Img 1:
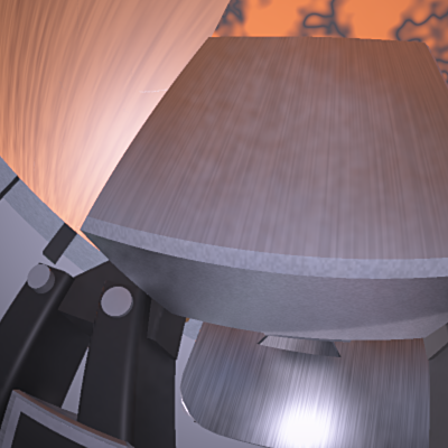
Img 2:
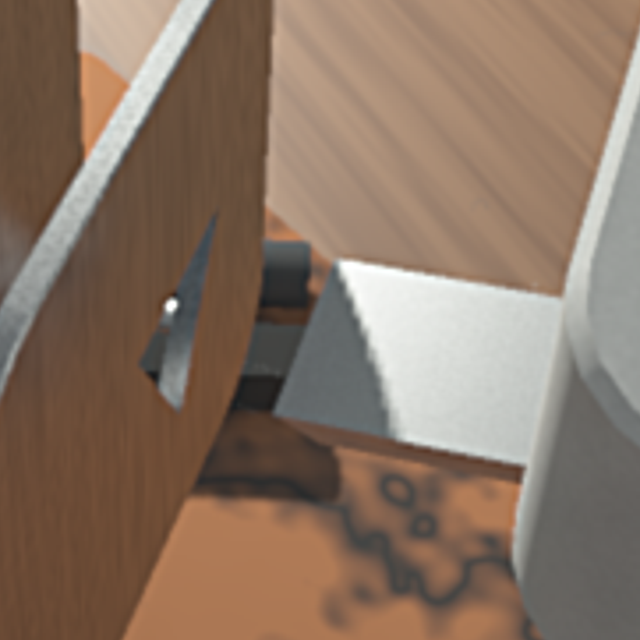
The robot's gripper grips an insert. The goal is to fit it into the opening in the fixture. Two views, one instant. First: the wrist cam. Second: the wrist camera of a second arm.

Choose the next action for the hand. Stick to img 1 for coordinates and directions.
Tilt the insert's rear end 6.7° away from the camera, pivoting on its leading end. Roll it 4.2° clockwise, as seen from its rear end. Move the insert 2 mm left and 2 mm away from the camera. Then push it straight in.
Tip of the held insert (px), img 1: (309, 317)
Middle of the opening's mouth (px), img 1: (302, 330)
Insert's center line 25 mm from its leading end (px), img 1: (309, 293)
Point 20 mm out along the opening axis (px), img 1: (302, 311)
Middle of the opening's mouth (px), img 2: (179, 327)
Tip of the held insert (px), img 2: (310, 372)
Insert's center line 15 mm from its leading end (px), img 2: (425, 394)
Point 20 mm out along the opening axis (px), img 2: (327, 367)
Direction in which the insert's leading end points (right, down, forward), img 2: [-0.93, -0.14, 0.33]
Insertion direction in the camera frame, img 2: [-0.94, -0.23, 0.26]
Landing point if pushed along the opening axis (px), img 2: (173, 334)
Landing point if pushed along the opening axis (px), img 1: (309, 334)
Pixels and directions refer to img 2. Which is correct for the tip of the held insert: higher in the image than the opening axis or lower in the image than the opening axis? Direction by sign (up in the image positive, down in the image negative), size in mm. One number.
-1
